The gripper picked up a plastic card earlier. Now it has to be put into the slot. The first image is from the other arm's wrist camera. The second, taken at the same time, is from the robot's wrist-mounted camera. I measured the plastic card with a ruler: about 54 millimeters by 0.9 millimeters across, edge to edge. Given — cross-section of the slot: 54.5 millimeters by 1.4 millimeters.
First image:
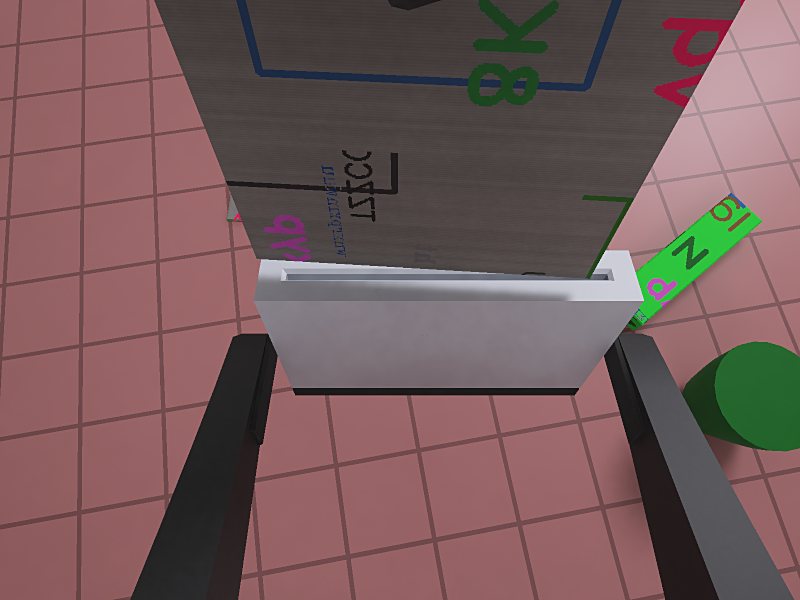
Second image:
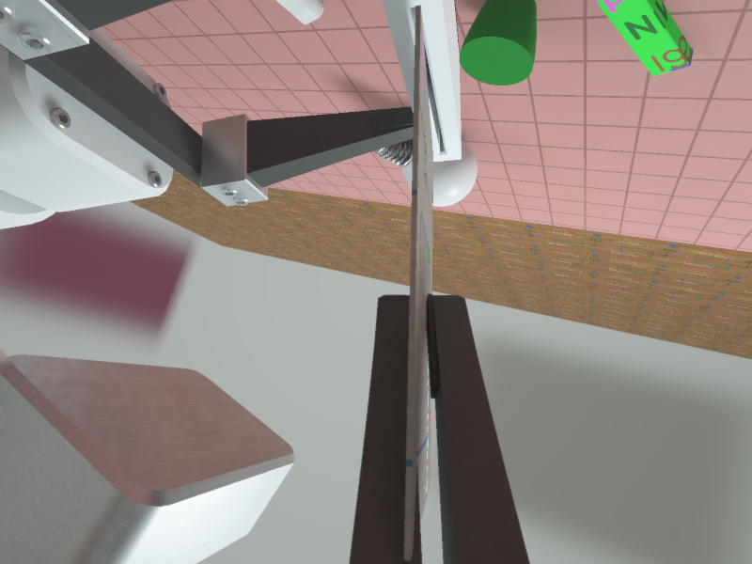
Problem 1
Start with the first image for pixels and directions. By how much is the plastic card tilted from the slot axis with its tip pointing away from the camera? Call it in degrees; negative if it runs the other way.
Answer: +1
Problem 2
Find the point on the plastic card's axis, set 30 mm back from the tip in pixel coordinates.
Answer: (430, 112)
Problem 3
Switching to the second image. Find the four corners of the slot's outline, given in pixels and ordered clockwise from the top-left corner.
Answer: (411, 14), (418, 13), (444, 151), (439, 152)
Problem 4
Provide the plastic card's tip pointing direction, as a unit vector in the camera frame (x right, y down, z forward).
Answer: [0.04, -0.97, 0.22]
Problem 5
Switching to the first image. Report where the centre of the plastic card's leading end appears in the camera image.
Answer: (421, 267)
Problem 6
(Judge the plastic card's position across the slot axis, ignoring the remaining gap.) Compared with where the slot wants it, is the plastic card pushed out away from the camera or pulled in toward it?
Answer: Pulled in
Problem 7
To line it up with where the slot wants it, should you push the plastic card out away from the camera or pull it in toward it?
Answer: Push out
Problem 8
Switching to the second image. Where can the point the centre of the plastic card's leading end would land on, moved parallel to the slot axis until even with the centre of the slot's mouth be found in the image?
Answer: (426, 86)
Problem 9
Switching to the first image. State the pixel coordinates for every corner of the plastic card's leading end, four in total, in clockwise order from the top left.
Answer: (266, 255), (580, 274), (580, 279), (265, 260)
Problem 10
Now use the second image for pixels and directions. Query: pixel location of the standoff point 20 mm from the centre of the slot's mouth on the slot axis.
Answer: (432, 177)
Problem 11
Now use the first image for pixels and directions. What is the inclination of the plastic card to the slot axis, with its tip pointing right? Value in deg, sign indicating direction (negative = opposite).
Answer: 0
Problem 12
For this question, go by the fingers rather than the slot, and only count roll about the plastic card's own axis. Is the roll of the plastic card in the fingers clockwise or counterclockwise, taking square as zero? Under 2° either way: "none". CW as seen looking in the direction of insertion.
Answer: Counterclockwise
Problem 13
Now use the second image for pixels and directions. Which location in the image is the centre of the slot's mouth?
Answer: (431, 98)
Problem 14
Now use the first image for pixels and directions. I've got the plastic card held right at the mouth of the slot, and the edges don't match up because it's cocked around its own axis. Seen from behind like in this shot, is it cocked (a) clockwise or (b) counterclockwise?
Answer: a
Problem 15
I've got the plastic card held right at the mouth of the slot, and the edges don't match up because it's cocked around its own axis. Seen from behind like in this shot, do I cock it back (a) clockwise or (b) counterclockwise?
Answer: b
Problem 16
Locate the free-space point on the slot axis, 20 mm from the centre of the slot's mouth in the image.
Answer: (458, 188)
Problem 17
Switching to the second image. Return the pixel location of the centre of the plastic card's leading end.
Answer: (426, 98)
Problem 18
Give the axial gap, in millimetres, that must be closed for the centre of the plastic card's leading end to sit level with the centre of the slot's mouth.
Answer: 3 mm
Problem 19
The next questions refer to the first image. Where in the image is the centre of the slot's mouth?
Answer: (447, 274)
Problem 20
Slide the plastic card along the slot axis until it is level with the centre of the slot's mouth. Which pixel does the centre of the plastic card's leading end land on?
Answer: (420, 277)
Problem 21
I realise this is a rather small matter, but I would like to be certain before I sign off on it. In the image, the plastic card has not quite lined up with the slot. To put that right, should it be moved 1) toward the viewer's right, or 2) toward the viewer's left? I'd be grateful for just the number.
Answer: 1
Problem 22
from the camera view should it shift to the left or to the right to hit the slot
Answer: to the right
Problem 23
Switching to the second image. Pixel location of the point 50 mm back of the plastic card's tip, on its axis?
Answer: (423, 319)
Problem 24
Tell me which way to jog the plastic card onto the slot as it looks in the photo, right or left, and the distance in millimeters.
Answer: Right, 1 millimeter
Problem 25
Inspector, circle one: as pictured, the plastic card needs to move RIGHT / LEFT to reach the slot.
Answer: Right
